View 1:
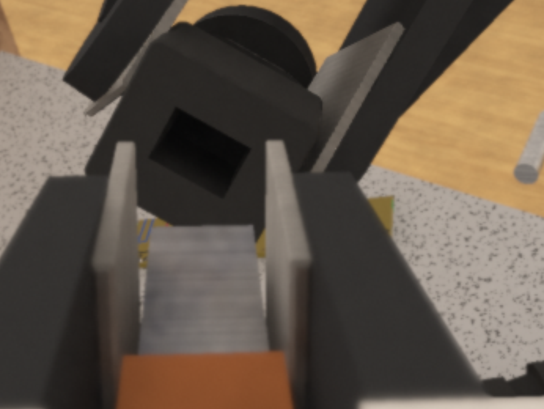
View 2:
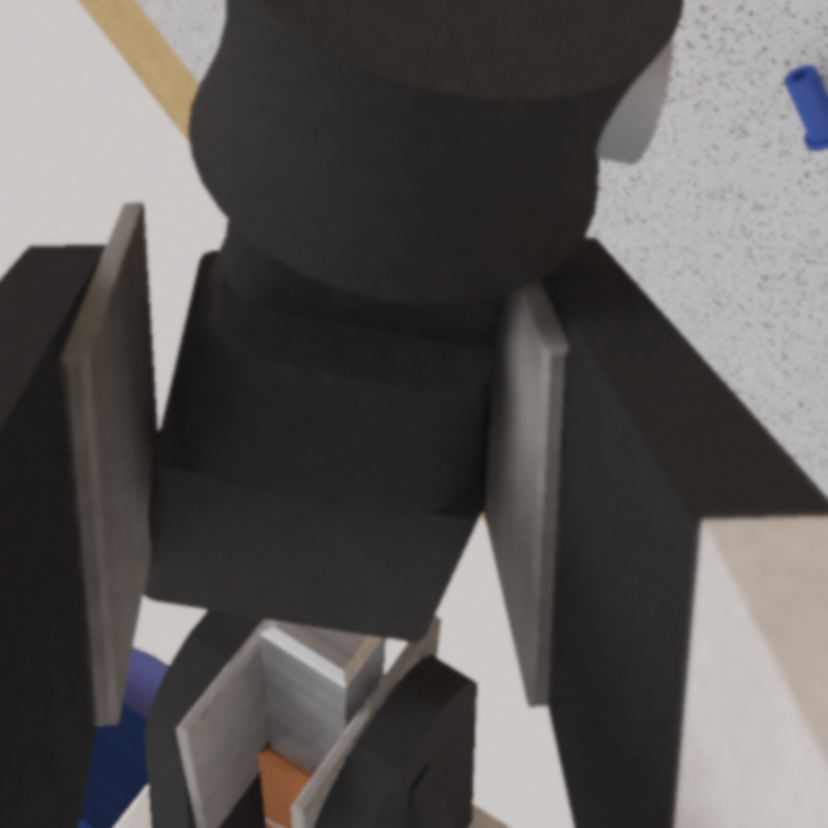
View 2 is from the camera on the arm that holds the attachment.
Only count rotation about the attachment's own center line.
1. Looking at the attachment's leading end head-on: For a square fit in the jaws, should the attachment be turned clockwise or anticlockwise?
Clockwise
